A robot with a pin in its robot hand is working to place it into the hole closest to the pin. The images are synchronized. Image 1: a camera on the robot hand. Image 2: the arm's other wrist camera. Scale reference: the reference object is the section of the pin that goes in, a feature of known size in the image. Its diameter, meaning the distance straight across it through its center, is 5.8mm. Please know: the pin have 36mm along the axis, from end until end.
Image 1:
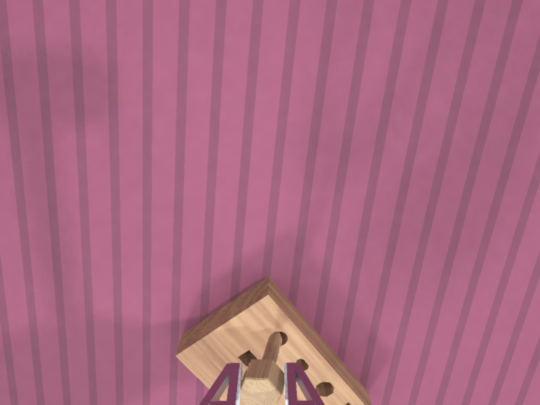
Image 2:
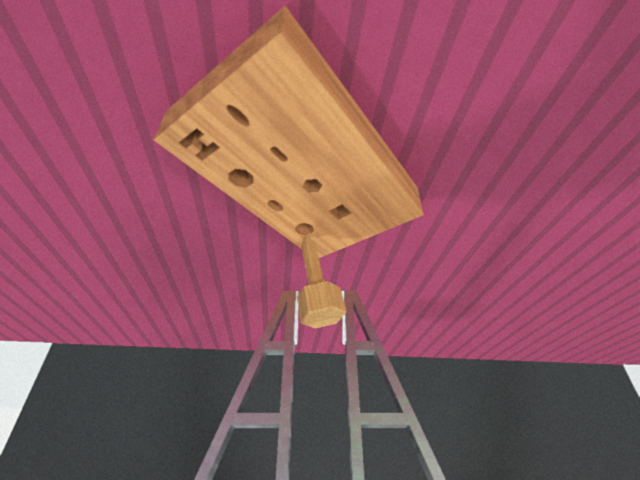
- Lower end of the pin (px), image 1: (276, 334)
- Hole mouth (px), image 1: (279, 338)
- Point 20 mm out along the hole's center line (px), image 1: (279, 370)
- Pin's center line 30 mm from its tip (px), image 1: (262, 384)
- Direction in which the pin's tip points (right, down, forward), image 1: [0.19, -0.34, 0.92]
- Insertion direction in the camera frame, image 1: [0.01, -0.35, 0.94]
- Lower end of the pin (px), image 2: (307, 238)
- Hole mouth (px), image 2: (304, 229)
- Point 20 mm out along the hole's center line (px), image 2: (303, 271)
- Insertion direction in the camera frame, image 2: [0.00, -0.80, 0.60]
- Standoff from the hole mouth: 1.9 mm
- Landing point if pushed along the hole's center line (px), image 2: (307, 234)
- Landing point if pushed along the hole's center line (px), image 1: (276, 331)

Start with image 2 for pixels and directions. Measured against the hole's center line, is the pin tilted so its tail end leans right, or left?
Right

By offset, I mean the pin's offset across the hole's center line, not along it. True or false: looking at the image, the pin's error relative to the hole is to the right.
True

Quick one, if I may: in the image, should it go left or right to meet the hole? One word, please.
left

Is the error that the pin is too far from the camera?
Yes
